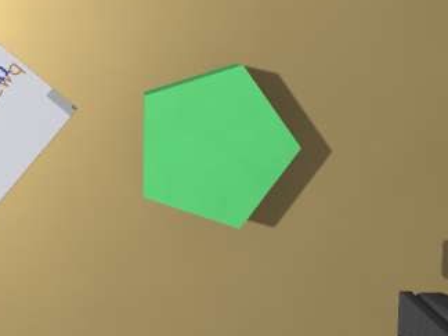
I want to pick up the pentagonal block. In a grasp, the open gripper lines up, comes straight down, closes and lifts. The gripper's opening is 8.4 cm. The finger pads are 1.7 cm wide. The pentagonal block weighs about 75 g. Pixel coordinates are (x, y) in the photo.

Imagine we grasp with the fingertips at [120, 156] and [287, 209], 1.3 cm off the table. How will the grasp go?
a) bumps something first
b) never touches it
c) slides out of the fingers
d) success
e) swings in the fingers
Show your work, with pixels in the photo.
Way in: clear.
The fingers overlap it by 0.8 cm from their tips.
Width at the pads: 6.0 cm
Once gripped, the pads press on it about 20° from head-on.
Weight: about 75 g
Center of mass: [211, 143], 1.9 cm horizontally from the middle of where it's gripped
The pads can hold that.
Answer: d
